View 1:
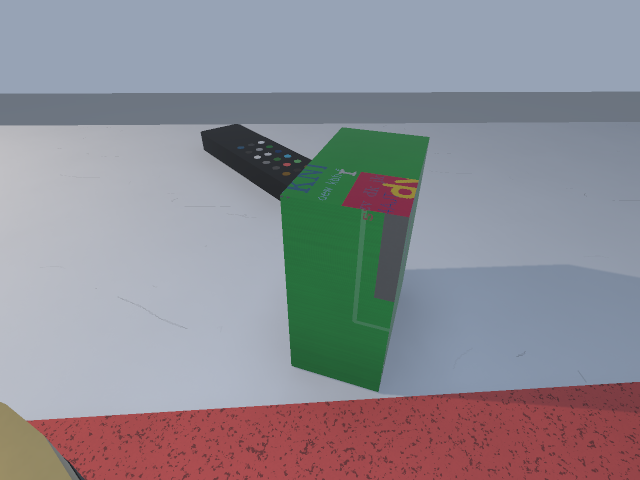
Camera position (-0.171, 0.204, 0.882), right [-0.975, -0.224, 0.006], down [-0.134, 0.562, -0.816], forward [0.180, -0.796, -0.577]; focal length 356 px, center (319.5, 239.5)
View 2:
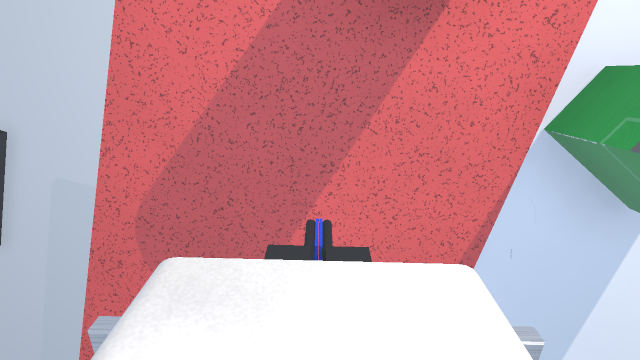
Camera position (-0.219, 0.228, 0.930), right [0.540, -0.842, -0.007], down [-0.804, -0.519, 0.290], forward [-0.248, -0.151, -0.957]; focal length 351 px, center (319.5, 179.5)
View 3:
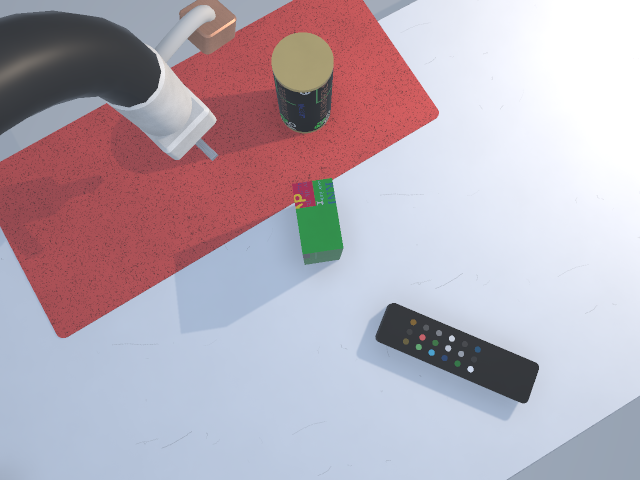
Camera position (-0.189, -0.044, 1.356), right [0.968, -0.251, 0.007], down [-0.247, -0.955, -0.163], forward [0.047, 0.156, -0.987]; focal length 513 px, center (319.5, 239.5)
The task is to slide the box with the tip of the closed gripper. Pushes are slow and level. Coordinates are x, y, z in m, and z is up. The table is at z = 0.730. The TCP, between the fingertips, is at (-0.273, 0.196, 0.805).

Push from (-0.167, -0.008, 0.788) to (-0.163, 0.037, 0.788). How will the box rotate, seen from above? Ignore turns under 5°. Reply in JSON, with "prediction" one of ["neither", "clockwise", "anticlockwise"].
{"prediction": "neither"}
